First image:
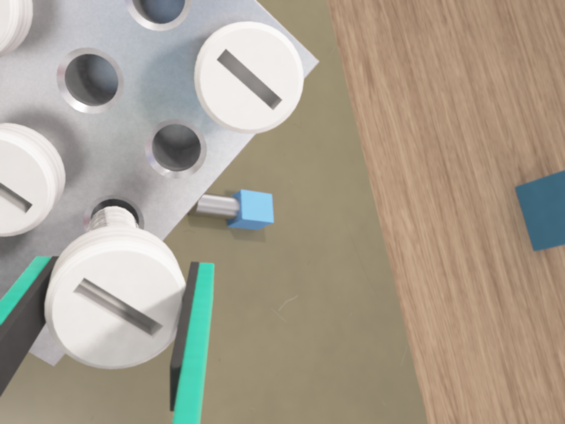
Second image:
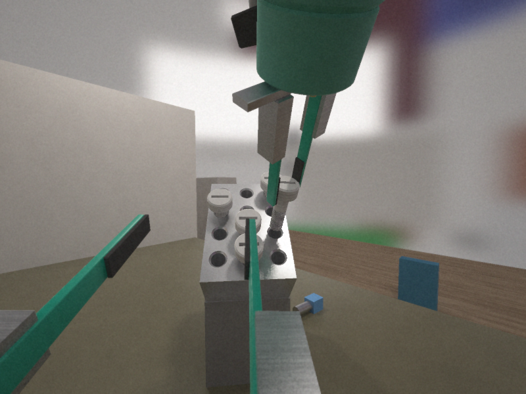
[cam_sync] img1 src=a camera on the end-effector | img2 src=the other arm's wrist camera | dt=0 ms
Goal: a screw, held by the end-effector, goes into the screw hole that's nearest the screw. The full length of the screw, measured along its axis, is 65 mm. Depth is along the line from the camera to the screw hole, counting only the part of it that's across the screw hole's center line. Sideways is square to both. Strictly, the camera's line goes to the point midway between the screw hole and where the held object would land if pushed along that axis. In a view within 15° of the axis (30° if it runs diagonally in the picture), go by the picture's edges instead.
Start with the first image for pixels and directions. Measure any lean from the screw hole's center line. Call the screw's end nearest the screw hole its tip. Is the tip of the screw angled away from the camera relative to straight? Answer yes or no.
yes
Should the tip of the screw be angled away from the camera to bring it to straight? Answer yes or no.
no
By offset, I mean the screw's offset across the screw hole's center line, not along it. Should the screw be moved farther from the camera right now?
Yes
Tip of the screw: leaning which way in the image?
Left
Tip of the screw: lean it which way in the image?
Right
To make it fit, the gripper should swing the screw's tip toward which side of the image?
Right
